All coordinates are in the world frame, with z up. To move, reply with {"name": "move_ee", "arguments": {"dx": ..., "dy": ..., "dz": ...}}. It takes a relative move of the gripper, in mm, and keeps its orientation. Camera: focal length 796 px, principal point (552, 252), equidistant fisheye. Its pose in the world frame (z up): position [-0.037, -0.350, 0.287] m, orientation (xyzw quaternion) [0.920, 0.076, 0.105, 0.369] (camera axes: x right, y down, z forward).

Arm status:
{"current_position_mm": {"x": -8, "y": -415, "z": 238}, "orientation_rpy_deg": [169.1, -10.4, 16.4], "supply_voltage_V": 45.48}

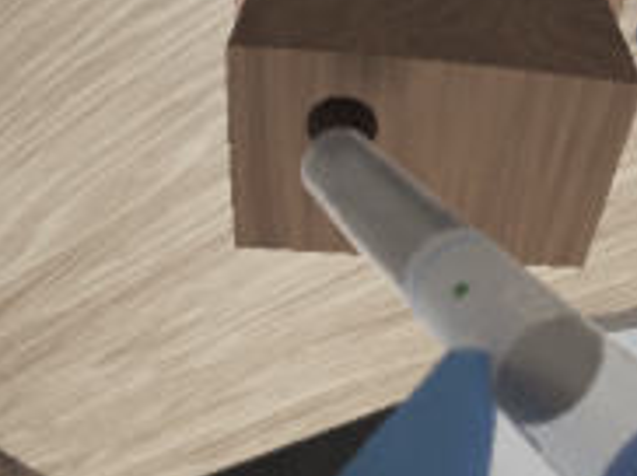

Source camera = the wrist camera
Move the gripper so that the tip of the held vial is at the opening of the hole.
{"name": "move_ee", "arguments": {"dx": 0, "dy": -4, "dz": -18}}
